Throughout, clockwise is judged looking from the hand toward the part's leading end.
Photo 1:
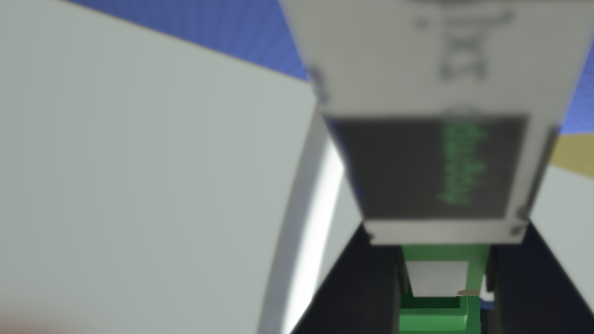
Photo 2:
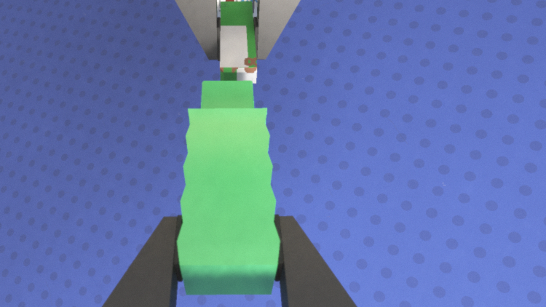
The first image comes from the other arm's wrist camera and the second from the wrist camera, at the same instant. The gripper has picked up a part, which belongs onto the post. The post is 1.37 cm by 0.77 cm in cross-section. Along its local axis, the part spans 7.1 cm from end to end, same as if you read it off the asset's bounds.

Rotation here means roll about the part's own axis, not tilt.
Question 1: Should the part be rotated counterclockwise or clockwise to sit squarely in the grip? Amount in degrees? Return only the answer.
0.0°
